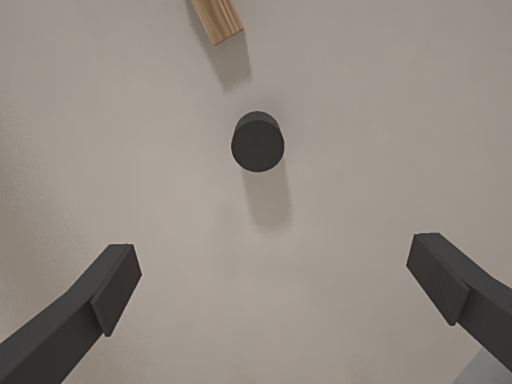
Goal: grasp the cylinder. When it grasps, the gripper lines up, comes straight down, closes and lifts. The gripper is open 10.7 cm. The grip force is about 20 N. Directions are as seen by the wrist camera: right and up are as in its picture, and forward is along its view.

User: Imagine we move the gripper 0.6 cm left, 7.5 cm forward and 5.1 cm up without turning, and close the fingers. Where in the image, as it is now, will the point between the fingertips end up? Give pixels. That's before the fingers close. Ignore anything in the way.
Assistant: [257, 153]

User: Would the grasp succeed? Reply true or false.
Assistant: true

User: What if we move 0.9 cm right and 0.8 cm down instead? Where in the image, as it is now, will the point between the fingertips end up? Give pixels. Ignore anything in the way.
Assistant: [295, 274]

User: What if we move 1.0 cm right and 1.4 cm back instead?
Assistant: [304, 263]

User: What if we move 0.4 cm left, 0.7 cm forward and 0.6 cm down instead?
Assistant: [262, 266]

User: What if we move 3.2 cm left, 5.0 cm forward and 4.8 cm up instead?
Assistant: [211, 152]

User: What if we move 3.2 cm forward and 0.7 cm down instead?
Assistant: [269, 253]

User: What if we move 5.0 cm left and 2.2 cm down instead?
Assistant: [146, 310]

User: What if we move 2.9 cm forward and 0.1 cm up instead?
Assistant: [269, 238]

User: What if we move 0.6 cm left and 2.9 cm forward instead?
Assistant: [257, 241]
